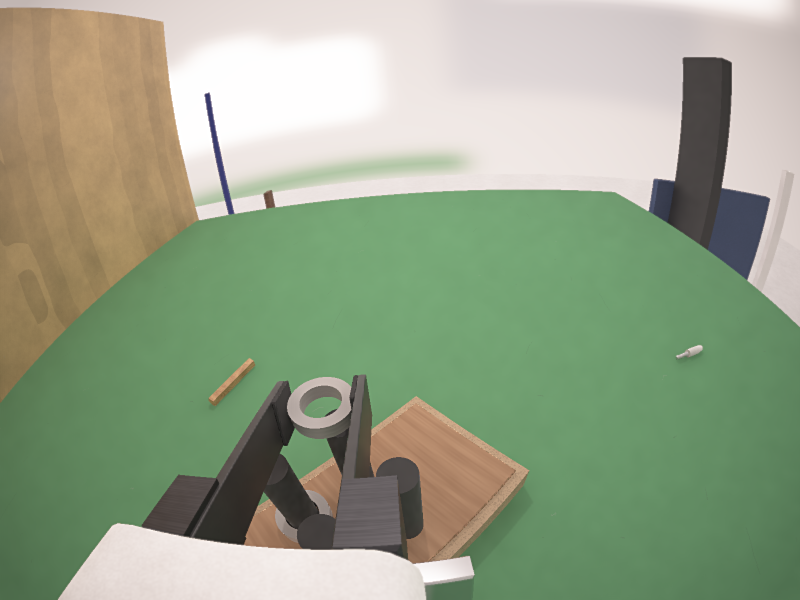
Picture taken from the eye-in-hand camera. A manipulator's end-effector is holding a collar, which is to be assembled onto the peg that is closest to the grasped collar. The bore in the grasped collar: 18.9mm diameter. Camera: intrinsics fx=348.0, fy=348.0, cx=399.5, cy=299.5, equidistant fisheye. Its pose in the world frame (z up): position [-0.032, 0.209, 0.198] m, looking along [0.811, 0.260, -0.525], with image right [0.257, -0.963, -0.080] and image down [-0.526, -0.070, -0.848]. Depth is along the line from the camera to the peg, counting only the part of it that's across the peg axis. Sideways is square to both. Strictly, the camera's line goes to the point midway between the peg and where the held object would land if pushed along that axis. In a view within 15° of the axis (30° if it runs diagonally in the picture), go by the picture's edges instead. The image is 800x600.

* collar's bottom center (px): (324, 412)
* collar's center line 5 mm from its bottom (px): (321, 404)
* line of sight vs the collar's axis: 43°
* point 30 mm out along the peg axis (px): (325, 374)
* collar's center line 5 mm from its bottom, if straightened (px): (321, 404)
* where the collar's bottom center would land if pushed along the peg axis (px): (327, 420)

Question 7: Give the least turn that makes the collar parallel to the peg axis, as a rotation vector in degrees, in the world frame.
[0, 0, 0]

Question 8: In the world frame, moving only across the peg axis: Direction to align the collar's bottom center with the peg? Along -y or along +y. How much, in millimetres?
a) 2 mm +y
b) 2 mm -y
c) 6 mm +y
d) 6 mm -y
d

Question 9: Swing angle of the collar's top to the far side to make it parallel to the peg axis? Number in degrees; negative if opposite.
0

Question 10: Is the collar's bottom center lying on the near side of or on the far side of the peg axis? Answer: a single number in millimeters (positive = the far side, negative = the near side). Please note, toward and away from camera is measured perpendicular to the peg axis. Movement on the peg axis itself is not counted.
3

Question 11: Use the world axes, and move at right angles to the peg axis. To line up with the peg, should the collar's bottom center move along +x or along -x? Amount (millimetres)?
+x, 1 mm

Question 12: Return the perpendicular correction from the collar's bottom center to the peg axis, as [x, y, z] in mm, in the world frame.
[0.7, -6.1, 0.0]

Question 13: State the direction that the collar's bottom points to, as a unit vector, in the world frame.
[0.00, 0.00, -1.00]
